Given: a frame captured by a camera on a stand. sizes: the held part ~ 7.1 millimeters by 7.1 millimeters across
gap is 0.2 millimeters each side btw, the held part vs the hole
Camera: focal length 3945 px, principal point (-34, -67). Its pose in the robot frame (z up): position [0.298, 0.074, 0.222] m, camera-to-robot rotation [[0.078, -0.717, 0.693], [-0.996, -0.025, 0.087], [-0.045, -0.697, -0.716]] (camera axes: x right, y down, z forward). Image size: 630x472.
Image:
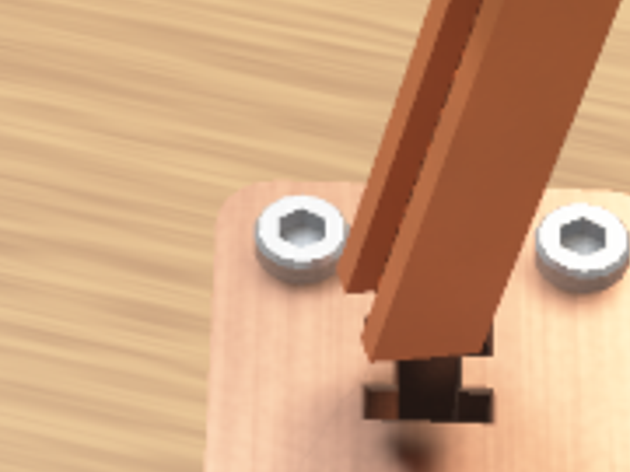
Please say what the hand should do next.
Swing the held part's rear end 11.1° left, pivoting on its bottom. Twist it 17.2° clockwise, as seen from its rear end. Shift the held part 1 mm right. Then push it straight in.
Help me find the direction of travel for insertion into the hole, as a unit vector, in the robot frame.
[0.00, 0.00, -1.00]
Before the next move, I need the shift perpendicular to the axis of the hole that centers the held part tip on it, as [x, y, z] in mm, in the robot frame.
[-0.4, -1.5, 0.0]
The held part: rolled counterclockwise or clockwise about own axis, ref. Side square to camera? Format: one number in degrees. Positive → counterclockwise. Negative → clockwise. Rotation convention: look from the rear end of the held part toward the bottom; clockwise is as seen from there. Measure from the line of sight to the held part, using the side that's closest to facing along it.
+33.1
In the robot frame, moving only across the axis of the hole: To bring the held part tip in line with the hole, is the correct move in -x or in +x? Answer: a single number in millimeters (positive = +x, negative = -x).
0
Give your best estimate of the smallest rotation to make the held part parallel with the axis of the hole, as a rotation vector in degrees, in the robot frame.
[-11, 0, 0]
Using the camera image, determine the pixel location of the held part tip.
(407, 310)
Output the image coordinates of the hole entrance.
(428, 369)
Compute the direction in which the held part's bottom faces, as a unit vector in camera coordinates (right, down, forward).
[-0.15, 0.68, 0.72]
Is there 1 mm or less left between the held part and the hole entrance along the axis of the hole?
no
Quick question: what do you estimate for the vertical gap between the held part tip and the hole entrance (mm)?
5
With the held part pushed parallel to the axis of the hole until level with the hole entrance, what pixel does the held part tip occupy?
(404, 364)
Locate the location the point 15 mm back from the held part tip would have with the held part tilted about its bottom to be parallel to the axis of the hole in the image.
(416, 149)
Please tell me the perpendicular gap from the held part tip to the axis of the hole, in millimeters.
2
